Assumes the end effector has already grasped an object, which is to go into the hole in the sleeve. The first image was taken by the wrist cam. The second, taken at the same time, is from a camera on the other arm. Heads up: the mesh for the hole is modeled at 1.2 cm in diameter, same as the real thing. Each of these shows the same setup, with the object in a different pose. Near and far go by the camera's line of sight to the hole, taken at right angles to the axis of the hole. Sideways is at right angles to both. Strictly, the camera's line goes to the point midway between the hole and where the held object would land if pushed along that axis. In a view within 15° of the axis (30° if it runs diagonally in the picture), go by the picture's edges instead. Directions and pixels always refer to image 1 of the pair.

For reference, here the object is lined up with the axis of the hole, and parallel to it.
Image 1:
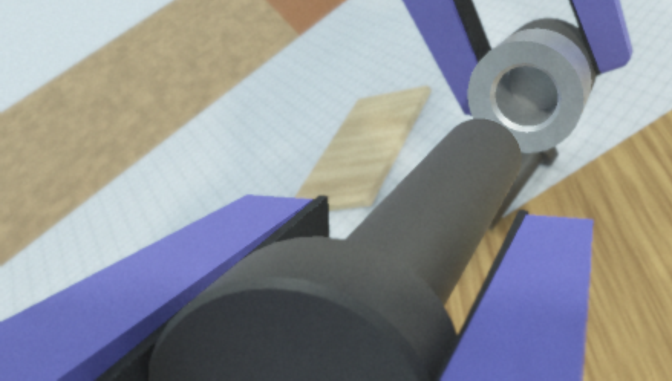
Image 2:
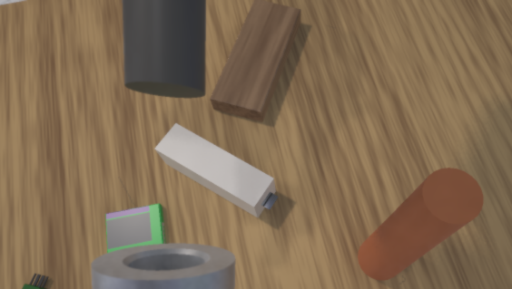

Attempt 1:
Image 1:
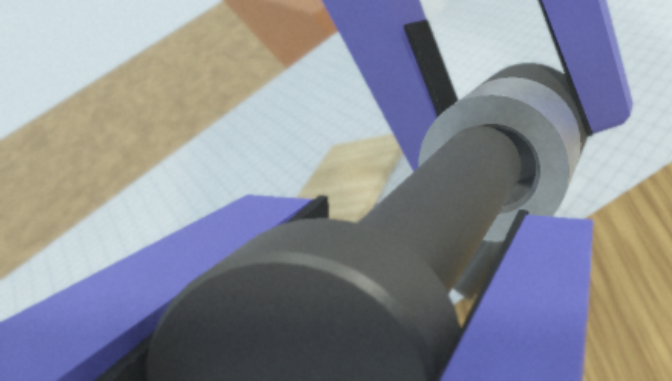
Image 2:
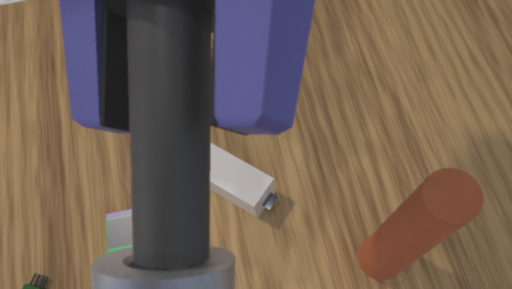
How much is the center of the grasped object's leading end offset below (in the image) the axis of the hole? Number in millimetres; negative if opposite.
-0.8
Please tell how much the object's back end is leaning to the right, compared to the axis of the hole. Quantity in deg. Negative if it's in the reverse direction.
0
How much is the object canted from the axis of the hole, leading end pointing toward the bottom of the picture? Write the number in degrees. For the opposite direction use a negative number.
0
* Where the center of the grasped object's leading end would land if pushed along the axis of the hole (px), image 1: [482, 163]

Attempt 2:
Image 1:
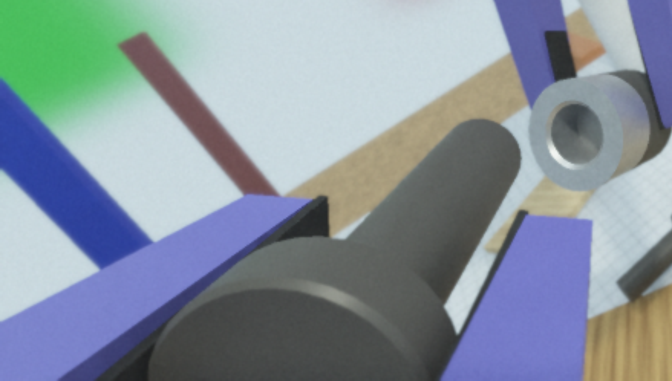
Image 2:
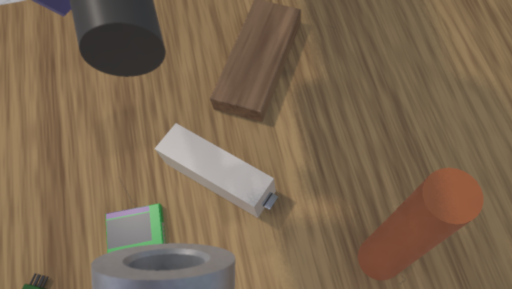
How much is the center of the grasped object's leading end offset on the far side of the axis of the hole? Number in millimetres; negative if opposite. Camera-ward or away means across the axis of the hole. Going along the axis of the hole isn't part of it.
-5.7
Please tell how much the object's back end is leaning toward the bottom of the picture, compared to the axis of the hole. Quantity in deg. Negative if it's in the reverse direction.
18
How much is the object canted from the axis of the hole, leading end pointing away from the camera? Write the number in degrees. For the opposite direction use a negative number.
19
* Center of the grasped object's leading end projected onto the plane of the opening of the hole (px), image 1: [595, 121]

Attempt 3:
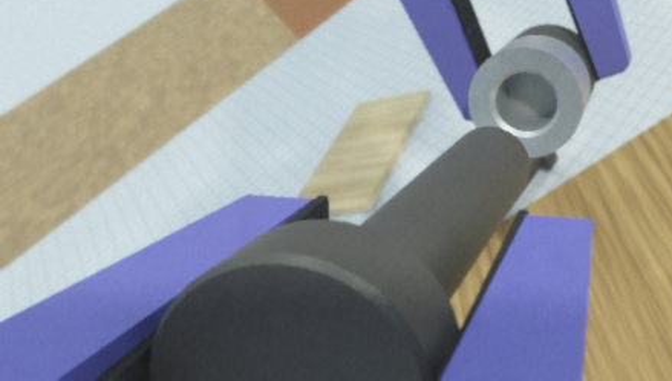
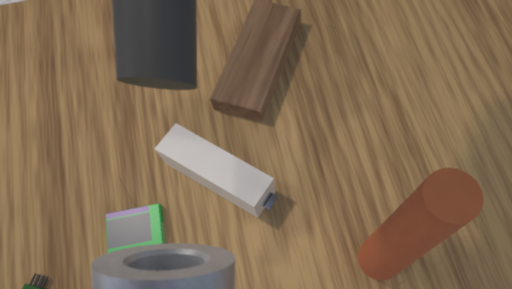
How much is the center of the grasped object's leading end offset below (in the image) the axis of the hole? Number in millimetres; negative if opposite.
0.0
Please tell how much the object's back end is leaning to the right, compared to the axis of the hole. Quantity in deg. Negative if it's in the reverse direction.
-2
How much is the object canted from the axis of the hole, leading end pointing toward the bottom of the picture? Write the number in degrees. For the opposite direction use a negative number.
3
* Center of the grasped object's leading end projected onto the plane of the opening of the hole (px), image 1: [533, 103]

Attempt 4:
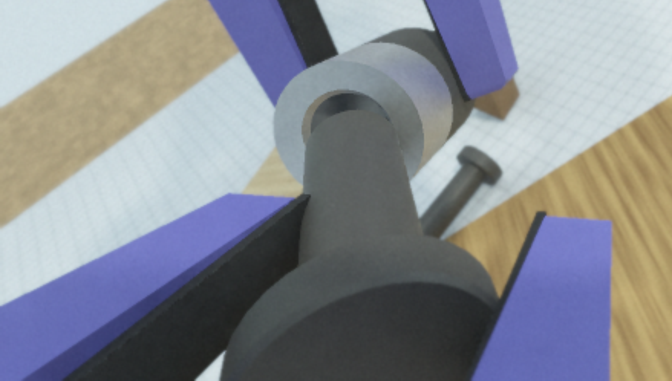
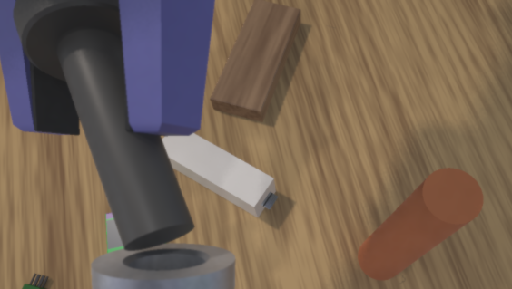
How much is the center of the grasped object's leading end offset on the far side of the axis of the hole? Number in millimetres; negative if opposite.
-1.4
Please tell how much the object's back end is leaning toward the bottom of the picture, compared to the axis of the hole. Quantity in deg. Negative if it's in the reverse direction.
21
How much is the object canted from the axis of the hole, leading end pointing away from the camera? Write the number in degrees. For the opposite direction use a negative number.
22
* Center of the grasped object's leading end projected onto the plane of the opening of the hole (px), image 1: [364, 140]
